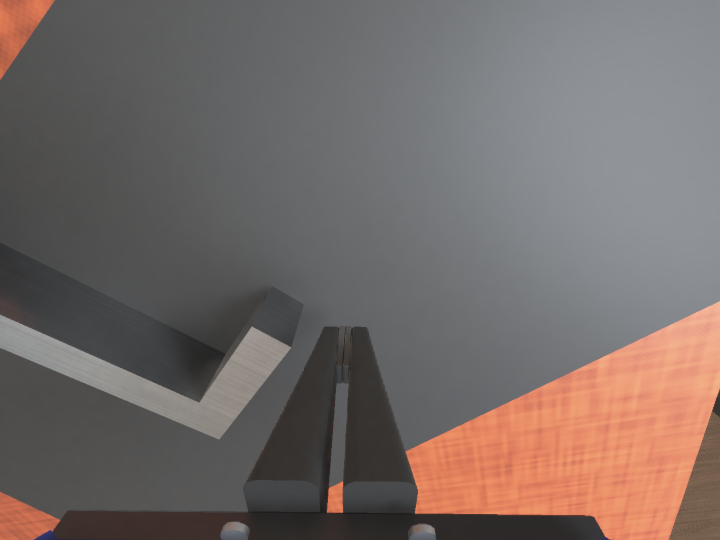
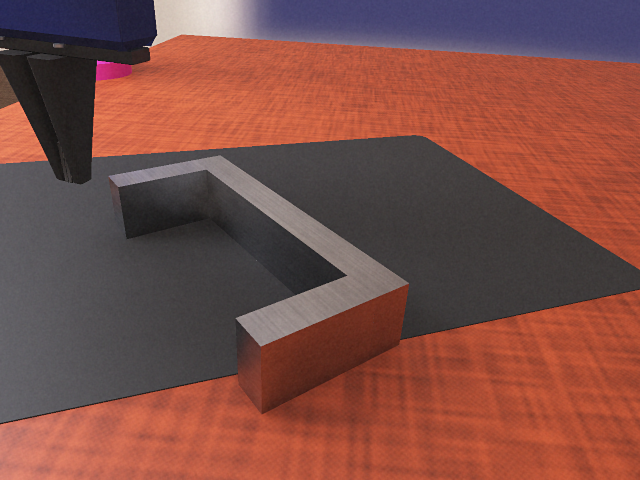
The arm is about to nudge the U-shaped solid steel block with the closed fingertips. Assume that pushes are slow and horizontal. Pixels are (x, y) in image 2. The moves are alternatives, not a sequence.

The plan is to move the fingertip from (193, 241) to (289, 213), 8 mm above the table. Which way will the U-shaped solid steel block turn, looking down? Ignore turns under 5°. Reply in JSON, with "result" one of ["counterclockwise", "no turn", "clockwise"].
{"result": "clockwise"}

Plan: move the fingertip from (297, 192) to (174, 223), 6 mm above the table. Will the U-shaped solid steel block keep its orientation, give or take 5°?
No

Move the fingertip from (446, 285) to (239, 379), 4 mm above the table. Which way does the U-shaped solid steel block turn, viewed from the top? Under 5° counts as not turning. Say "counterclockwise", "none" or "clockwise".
clockwise

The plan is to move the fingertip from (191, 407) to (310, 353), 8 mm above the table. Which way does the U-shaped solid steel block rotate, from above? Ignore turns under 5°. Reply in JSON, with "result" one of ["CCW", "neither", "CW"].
{"result": "CCW"}

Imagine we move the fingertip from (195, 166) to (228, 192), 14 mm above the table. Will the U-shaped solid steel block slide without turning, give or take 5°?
Yes

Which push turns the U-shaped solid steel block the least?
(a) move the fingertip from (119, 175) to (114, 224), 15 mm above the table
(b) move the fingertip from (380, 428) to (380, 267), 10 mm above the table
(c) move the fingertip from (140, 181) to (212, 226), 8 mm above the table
(c)

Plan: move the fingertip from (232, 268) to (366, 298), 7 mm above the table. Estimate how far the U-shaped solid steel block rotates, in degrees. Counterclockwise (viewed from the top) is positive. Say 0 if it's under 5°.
13

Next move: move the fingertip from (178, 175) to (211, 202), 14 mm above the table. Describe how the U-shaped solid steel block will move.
It slides along with almost no turn.

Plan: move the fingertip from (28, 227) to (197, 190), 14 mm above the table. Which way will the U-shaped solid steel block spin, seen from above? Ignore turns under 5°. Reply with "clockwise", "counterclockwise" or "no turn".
clockwise

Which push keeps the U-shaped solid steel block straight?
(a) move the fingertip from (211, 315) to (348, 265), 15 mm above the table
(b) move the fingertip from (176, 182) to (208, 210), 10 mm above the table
(b)
